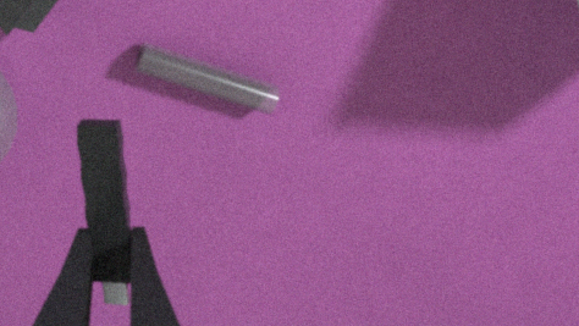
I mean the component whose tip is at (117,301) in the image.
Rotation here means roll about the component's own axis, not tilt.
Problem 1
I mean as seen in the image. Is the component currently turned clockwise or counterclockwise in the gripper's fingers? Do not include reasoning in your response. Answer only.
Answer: Clockwise
